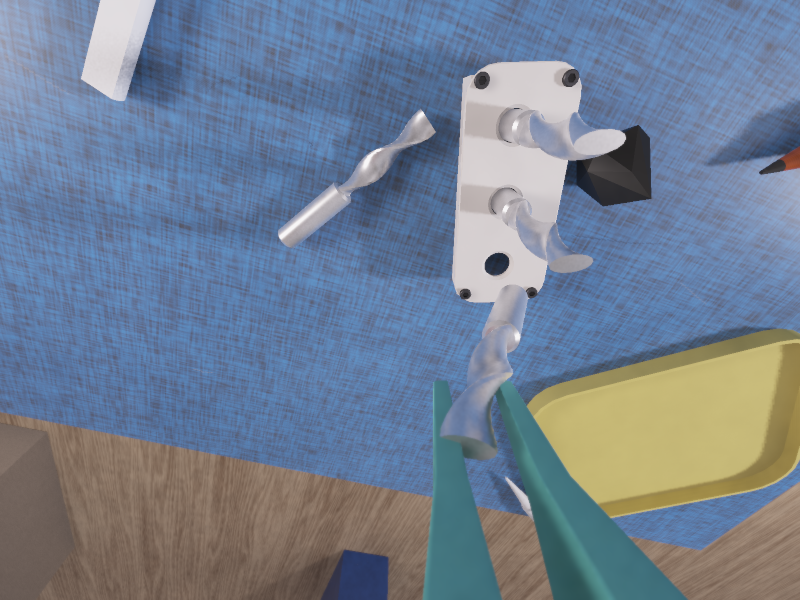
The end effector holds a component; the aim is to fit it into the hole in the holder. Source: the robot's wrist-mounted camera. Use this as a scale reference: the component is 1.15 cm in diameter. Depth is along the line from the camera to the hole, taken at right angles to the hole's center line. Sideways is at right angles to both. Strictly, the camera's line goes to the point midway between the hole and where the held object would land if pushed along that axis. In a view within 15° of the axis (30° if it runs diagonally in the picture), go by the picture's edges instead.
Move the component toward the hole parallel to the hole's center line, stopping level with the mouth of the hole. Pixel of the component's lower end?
(497, 269)

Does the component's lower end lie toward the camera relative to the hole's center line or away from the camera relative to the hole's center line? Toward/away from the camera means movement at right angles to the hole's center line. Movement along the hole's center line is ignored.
Away

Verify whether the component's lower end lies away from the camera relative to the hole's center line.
Yes

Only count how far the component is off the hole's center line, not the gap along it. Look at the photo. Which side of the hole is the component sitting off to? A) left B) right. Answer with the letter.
A

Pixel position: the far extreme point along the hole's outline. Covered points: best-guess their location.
(503, 275)

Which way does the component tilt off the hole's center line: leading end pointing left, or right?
Right

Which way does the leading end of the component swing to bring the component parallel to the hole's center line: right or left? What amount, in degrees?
Left, 14 degrees

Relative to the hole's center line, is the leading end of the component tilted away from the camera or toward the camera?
Away

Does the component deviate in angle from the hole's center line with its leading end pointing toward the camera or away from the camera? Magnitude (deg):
Away, 19 degrees

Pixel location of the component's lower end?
(513, 297)

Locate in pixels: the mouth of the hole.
(497, 265)

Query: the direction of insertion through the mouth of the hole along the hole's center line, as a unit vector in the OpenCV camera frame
[0.00, -0.49, 0.87]

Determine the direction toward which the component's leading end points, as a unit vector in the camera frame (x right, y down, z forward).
[0.38, -0.34, 0.86]

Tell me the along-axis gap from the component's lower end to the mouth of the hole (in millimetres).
26.8 mm

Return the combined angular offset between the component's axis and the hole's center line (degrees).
24 degrees
